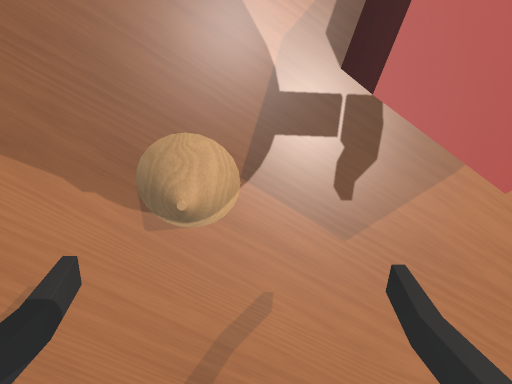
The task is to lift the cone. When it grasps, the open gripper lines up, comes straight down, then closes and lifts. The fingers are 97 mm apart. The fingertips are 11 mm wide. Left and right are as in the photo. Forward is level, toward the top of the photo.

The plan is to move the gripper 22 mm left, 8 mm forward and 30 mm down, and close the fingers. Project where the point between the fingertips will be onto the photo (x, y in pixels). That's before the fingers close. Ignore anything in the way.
(178, 207)

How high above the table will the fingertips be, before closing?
14 mm

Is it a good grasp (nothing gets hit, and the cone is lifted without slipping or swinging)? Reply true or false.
false
